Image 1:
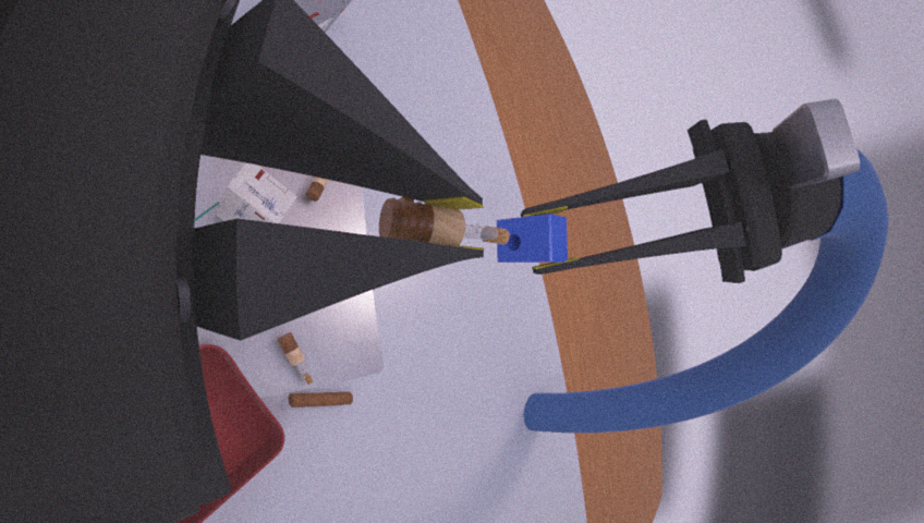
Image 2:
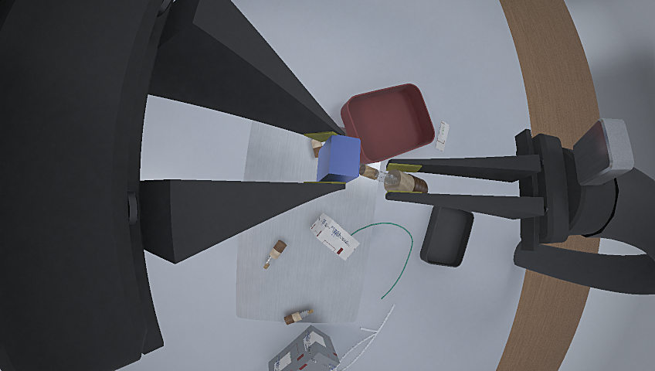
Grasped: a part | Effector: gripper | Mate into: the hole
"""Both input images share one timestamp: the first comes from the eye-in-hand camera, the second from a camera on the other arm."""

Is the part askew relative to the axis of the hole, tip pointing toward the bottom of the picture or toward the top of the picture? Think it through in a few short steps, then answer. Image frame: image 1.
Tip at (504, 236)
50 mm back along its center line: (398, 221)
If it were straight, that would be at (416, 230)
The difference has a component of 8.4 px toward the top of the picture
At about 2.81 px/mm, that's 8.4 / 2.81 = 3.0 mm
Its tail end leans asin(3.0 / 50) = 3° that way, so its tip points toward the bottom of the picture
Answer: Down

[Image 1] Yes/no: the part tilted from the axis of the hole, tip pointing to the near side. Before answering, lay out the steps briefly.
Tip at (504, 236)
50 mm back along its center line: (398, 221)
If it were straight, that would be at (416, 230)
The difference has a component of 23.5 px to the far side
At about 1.7 px/mm, that's 23.5 / 1.7 = 13.8 mm
Its tail end leans asin(13.8 / 50) = 16° that way, so its tip points to the near side
Answer: Yes

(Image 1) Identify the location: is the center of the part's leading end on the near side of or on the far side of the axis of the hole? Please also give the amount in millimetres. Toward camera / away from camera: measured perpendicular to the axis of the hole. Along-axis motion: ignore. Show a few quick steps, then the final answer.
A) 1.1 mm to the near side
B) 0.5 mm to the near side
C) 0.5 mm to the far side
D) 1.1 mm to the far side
Image 1: tip at (504, 236), hole at (513, 242)
Image 2: tip at (362, 169), hole at (348, 164)
Let g be the gap along the axis, d the offset away from image 1's camera, and s the offset downward in image 1
s ≈ -2.2 mm
In image 1 it looks 4.1 mm out along the axis: 0.57 g + 0.82 d + 0.01 s = 4.1
In image 2 it looks 8.9 mm out along the axis: 0.95 g - 0.28 d - 0.12 s = 8.9
Solving: g = 8.8 mm, d = -1.1 mm
Answer: A

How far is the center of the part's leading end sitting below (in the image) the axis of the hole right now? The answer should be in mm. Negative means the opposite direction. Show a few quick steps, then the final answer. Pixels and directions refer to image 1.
Tip at (504, 236), hole at (513, 242)
Gap along the axis ≈ 8.7 mm
Pushed straight in, it lands at (515, 237)
Its miss has a component of 4.7 px toward the top of the picture
Scale that way ≈ 2.15 px/mm
Offset = 4.7 / 2.15 = 2.2 mm
Answer: -2.2
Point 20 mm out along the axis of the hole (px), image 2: (378, 169)
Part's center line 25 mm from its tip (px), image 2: (391, 180)
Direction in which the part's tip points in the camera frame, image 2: [-0.85, -0.24, -0.46]
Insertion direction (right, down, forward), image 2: [-0.96, -0.12, -0.23]
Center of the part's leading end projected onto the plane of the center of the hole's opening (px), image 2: (348, 167)
